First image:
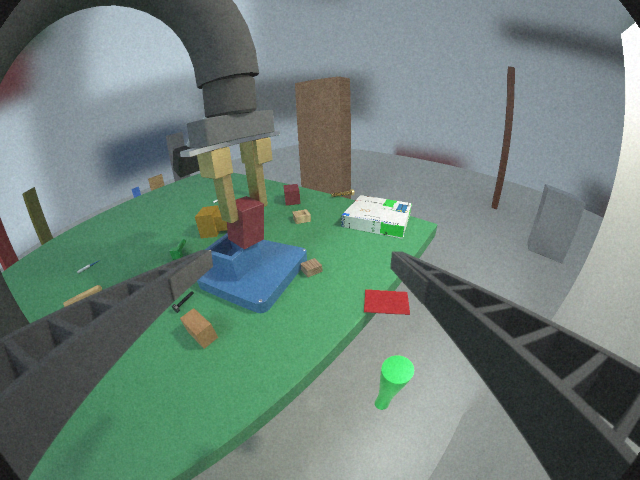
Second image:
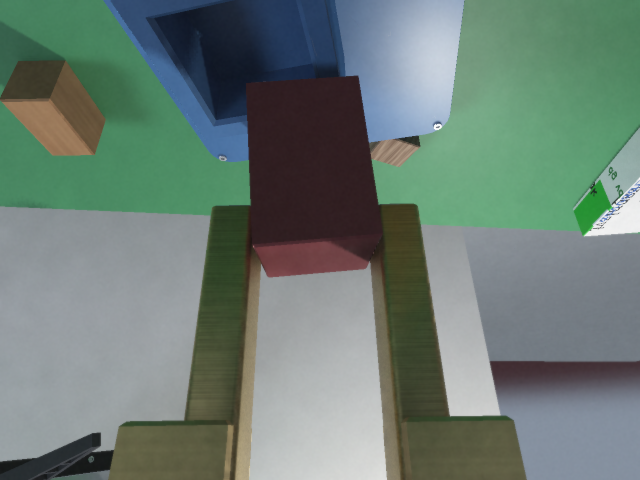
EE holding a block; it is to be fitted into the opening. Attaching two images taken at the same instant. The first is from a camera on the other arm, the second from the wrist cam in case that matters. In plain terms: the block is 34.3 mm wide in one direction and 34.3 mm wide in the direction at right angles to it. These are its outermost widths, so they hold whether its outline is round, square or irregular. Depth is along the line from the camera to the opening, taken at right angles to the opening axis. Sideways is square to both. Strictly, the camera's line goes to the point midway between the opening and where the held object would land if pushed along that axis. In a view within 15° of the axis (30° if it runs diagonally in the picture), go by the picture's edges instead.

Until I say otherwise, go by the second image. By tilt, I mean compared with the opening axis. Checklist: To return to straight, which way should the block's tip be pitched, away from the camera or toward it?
The tip should be pitched 7° away from the camera.
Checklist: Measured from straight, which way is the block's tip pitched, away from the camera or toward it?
The tip is pitched 7° toward the camera.
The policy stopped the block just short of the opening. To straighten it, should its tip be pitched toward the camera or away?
Its tip should be pitched away from the camera.
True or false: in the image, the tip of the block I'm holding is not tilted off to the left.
False
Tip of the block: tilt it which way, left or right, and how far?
6° to the right
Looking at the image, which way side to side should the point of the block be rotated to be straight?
Right
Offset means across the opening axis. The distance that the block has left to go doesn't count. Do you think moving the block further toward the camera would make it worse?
No
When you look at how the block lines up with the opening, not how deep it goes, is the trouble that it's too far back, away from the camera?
Yes
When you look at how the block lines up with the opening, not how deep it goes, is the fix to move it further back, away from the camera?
No
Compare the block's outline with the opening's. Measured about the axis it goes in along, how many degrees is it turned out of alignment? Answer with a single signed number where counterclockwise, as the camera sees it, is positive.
-12 degrees
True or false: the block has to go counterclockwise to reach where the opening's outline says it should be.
True.
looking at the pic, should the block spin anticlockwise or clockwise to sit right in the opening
anticlockwise
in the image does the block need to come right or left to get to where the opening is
left
